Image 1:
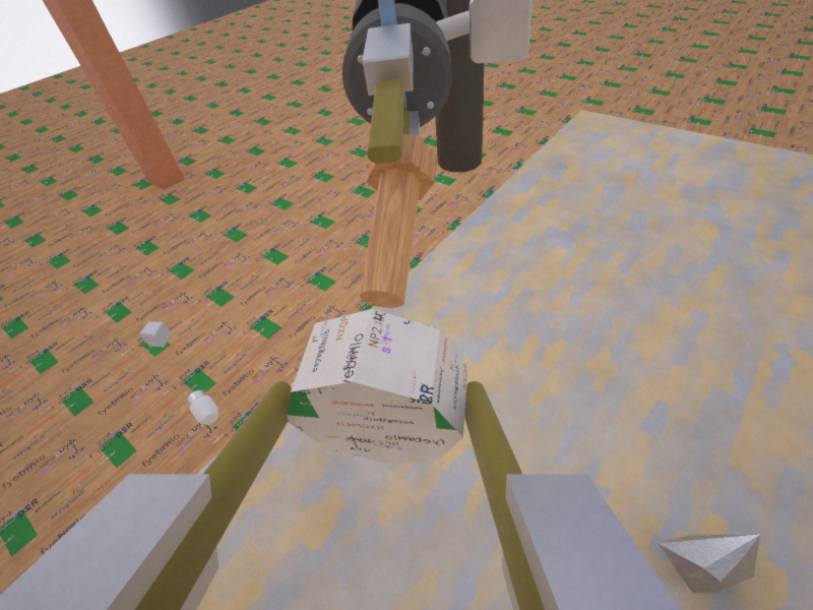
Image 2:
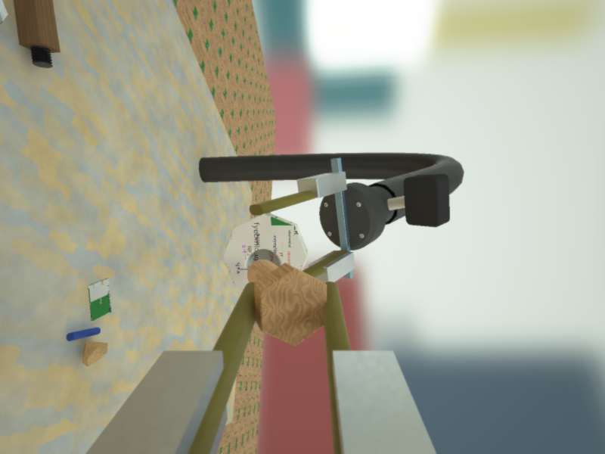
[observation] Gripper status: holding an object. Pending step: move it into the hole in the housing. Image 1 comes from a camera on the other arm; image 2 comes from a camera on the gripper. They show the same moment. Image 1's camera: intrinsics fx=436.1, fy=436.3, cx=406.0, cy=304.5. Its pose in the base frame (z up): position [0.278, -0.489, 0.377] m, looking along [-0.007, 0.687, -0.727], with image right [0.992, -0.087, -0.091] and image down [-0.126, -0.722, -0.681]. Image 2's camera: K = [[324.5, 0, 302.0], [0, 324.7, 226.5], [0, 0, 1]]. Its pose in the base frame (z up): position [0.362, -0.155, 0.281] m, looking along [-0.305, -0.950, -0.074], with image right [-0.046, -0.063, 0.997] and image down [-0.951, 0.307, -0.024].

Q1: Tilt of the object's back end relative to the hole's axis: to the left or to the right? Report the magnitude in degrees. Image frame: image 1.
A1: Left, 5°
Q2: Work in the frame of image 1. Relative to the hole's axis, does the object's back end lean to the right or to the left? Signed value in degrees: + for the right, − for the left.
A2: -5
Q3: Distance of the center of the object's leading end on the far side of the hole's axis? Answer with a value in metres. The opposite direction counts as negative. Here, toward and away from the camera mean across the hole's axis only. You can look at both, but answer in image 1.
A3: -0.0038
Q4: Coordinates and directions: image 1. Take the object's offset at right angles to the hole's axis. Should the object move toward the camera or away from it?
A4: away
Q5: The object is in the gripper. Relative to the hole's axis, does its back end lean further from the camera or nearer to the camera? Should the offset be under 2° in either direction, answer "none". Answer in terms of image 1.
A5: Nearer
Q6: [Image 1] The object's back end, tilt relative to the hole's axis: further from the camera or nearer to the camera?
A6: Nearer
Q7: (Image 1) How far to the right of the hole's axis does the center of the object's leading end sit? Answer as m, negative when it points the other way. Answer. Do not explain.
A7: -0.0011
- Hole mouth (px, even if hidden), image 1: (370, 360)
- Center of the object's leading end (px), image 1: (381, 299)
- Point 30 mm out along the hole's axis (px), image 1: (383, 305)
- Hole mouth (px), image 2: (263, 266)
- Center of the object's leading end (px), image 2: (262, 274)
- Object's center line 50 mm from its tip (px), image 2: (279, 291)
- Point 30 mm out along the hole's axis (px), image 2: (256, 274)
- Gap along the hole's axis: 0.0300 m
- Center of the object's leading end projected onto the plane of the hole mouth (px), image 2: (268, 265)
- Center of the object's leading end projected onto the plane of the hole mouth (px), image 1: (368, 355)
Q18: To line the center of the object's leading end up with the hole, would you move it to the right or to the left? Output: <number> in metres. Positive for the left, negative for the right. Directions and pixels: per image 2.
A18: +0.0040
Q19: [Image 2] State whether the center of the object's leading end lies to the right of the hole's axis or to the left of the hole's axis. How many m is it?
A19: Right, 0.0040 m
